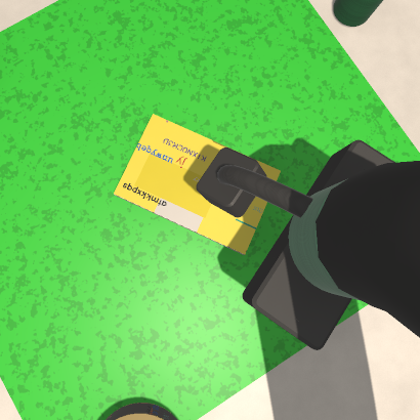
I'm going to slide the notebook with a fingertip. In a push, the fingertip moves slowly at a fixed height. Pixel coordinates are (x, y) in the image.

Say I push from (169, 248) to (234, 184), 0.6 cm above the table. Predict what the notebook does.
It slides, and turns counterclockwise by about 35° (seen from above).
